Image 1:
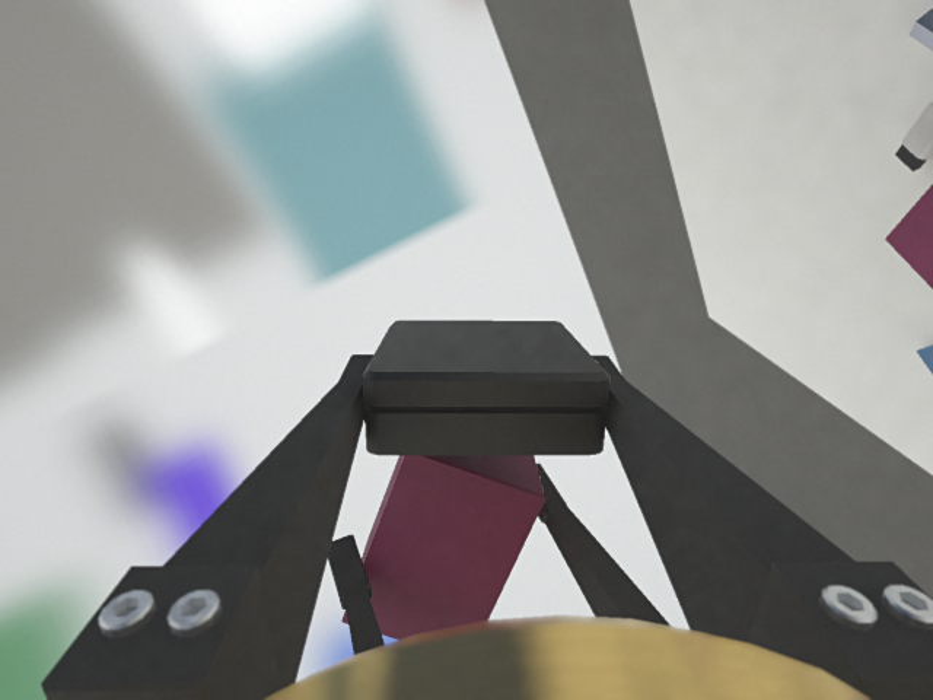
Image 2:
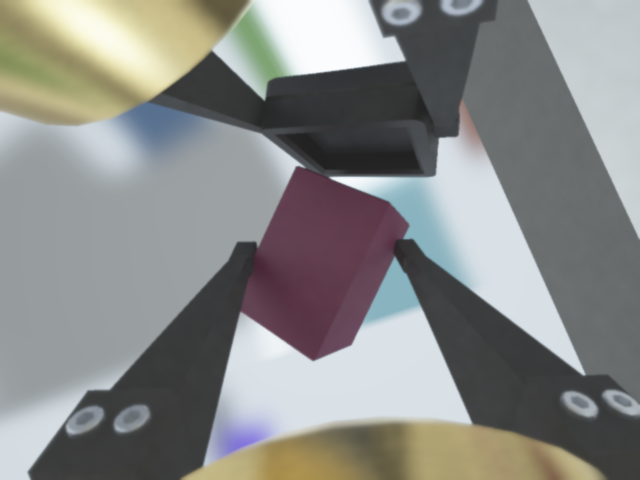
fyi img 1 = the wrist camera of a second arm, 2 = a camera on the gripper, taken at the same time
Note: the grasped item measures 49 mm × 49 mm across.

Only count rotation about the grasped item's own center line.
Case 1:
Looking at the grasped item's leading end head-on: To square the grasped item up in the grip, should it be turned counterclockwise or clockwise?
counterclockwise
